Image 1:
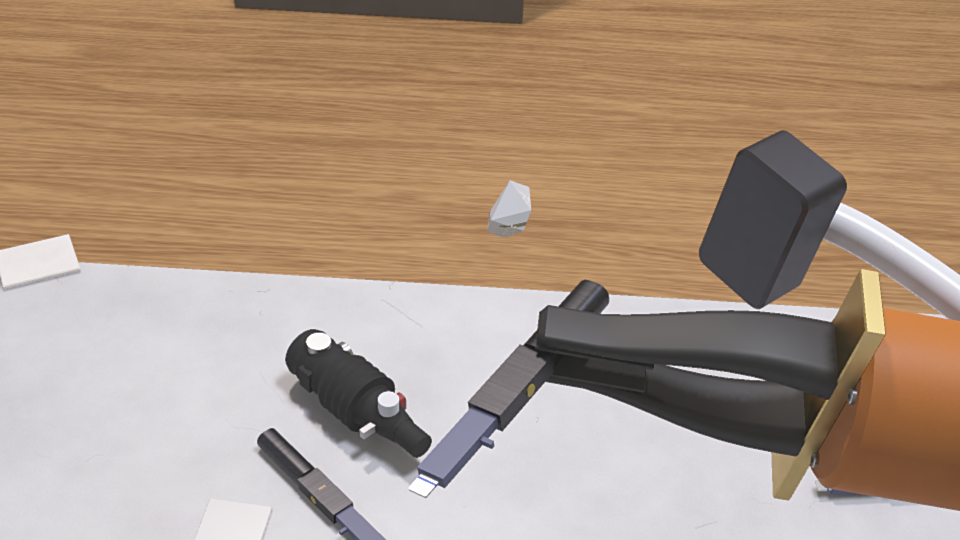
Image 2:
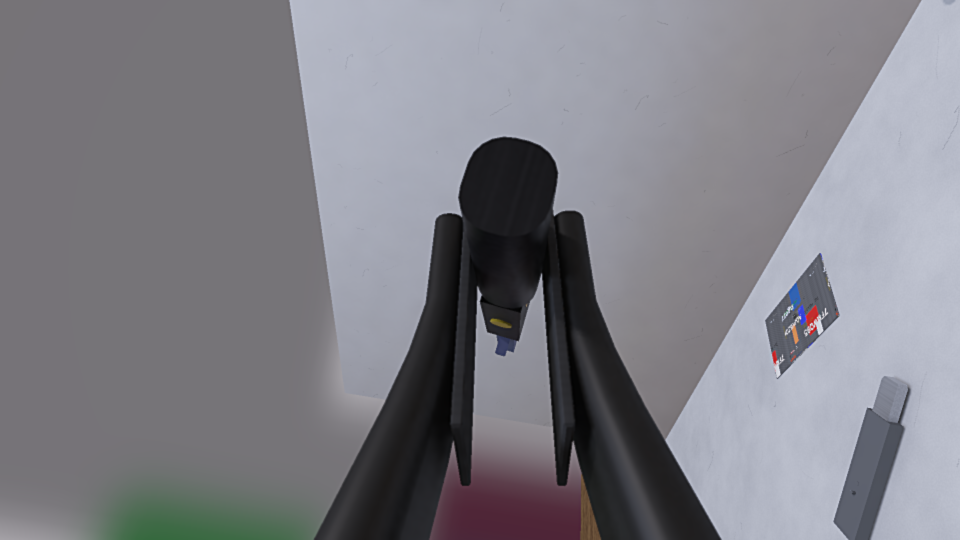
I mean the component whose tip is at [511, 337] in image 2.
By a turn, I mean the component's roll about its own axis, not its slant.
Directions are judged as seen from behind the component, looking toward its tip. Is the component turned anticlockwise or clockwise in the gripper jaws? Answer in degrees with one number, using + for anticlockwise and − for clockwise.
-17
